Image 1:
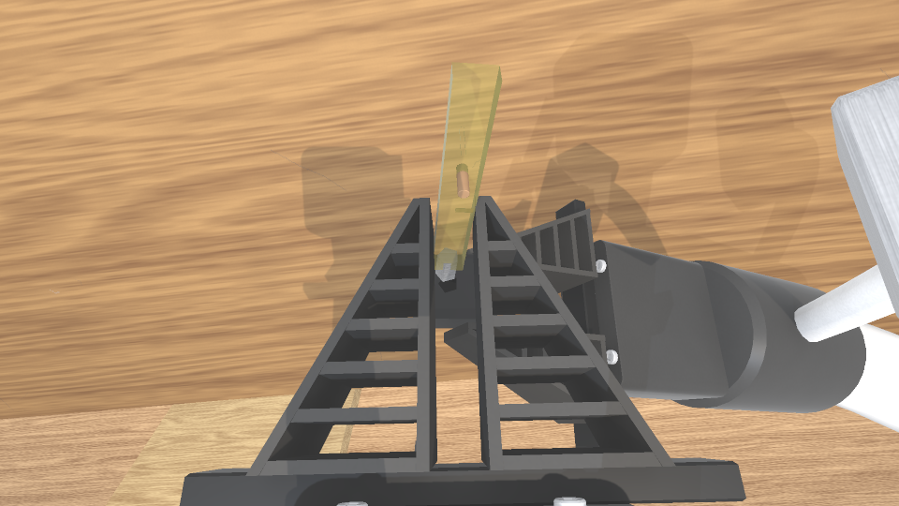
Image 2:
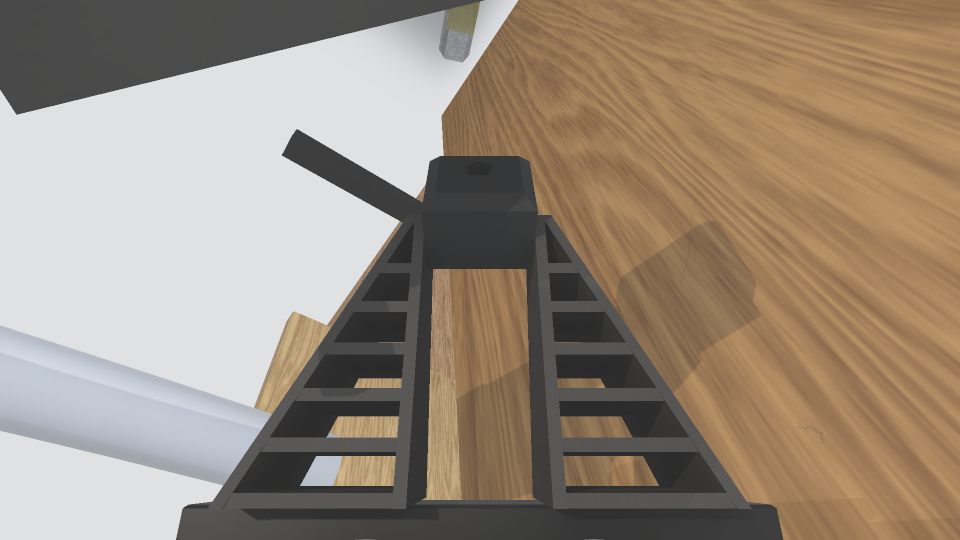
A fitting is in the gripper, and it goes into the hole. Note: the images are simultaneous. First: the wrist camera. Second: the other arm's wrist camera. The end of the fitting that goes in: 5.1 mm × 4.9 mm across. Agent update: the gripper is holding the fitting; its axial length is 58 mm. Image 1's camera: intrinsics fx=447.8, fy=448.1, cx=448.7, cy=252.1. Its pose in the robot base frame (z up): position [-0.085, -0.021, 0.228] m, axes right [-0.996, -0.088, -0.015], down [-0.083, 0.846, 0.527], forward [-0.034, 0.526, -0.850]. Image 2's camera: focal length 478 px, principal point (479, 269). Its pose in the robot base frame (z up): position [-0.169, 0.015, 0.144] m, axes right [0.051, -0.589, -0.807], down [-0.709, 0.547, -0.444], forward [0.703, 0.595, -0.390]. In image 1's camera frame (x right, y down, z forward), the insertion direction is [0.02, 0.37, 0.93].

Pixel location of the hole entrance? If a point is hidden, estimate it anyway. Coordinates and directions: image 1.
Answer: (448, 283)

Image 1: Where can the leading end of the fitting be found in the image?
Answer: (445, 273)

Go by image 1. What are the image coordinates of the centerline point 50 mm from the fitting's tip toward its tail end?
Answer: (470, 115)

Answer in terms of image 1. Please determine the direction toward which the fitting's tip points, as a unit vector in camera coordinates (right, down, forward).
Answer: [-0.09, 0.57, 0.82]

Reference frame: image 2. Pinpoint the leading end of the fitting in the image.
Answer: (453, 55)

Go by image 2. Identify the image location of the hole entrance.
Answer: (478, 168)

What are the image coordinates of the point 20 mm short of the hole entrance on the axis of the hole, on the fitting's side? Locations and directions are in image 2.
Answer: (478, 61)

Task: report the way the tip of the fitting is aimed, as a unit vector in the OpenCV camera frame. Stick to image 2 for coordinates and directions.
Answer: [-0.23, 0.67, 0.71]

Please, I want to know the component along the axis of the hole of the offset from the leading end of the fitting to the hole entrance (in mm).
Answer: 20.9 mm

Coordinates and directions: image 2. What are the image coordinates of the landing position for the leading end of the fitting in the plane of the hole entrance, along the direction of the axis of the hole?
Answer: (457, 168)

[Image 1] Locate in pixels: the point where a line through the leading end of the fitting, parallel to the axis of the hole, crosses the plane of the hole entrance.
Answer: (447, 296)

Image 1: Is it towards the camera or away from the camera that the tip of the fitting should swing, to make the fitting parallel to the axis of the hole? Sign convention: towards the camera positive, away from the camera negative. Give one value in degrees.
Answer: -13

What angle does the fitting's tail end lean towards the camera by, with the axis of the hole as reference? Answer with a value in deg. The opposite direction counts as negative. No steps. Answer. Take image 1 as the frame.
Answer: -13

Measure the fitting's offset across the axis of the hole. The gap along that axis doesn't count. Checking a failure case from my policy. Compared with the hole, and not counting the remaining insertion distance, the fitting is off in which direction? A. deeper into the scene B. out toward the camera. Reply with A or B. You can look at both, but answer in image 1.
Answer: B

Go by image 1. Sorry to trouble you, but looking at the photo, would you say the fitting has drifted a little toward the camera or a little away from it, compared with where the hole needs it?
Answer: toward

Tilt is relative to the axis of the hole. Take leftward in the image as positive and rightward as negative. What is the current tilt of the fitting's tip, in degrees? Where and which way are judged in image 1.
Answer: 7°

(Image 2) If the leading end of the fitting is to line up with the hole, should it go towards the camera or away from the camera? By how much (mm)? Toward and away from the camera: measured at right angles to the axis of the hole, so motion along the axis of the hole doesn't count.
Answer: Towards, 0.3 mm
